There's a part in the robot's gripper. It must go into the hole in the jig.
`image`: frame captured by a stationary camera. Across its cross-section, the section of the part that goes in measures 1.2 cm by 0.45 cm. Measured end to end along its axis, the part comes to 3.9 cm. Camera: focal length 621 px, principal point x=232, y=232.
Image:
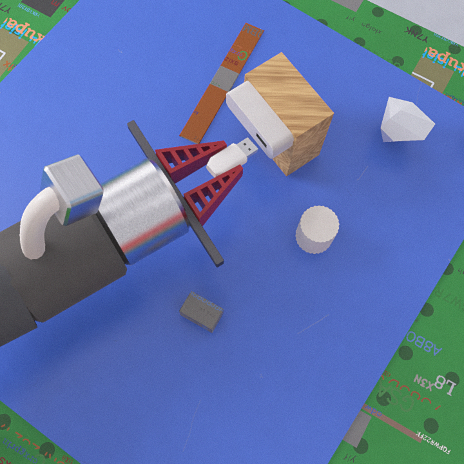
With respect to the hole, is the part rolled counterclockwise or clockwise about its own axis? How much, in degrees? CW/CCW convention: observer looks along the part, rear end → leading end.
Hard to tell from this view: somewhere between 5° clockwise and 23° counterclockwise. A closer look or another angle would help.
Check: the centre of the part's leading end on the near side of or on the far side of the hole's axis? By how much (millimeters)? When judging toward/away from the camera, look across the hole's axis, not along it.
Can't tell exactly from this view: probably between 2 mm to the near side and 8 mm to the far side. I'd look again from closer, or from another side.
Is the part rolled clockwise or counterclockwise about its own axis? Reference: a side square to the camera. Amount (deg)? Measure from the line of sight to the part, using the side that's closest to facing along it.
Unclear from this view: probably between 14° counterclockwise and 43° counterclockwise. I'd look again from closer, or from another side.
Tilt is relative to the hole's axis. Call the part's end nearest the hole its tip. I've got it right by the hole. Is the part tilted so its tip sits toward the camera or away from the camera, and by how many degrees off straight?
Tip away from the camera, 11°
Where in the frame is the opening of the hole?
x=261, y=140
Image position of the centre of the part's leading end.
x=252, y=144
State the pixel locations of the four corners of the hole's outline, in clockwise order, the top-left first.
x=256, y=132, x=266, y=145, x=266, y=148, x=256, y=135
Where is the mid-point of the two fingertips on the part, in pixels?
x=233, y=158
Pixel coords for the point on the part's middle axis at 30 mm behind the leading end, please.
x=220, y=165
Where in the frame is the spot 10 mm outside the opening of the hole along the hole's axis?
x=250, y=147
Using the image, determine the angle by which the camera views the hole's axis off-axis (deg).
71°
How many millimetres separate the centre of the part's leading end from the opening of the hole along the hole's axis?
7 mm
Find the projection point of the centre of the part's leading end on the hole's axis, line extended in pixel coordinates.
x=253, y=145
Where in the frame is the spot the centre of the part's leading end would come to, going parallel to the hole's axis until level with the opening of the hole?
x=260, y=139
